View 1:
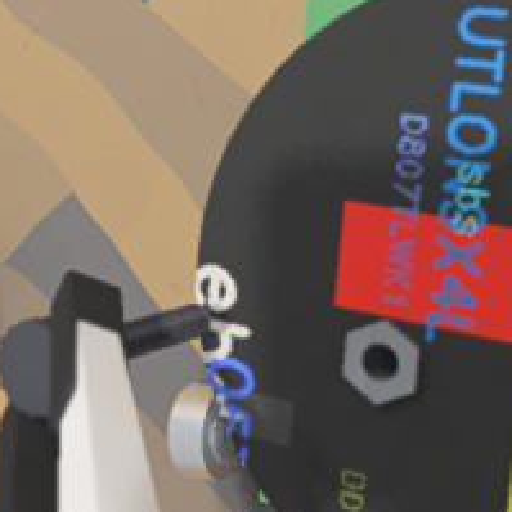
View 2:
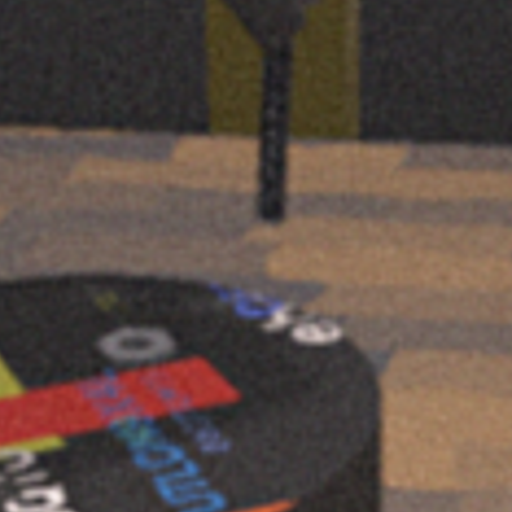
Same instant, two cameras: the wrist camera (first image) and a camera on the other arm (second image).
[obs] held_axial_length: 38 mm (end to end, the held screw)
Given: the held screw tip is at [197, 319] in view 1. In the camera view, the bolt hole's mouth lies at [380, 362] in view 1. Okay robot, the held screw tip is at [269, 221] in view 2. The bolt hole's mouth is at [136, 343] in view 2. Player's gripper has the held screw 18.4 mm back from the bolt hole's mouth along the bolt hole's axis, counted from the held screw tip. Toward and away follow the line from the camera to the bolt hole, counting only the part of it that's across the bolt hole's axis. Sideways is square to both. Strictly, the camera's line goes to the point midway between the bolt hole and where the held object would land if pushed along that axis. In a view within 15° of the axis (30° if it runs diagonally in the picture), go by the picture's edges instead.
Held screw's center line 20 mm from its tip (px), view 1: [116, 343]
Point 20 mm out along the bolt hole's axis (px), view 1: [326, 390]
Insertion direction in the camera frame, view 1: [0.55, -0.04, 0.83]
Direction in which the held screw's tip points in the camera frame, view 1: [0.61, -0.04, 0.79]
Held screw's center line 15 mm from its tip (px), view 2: [274, 126]
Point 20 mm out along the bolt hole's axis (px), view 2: [129, 223]
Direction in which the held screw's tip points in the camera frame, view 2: [-0.04, 0.92, 0.39]
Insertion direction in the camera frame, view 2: [0.03, 0.90, 0.43]
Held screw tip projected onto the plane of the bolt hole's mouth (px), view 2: [272, 331]
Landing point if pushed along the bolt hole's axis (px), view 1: [253, 299]
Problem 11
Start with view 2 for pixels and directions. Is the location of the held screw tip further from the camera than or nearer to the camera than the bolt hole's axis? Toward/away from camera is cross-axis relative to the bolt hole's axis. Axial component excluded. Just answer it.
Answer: Further
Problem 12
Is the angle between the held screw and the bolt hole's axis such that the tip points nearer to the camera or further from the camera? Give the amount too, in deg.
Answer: 2 deg nearer
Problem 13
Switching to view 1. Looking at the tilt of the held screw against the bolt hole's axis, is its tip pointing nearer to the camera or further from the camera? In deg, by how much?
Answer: 4 deg nearer
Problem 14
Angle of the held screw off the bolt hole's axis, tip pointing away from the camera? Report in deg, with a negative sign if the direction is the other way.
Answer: -4
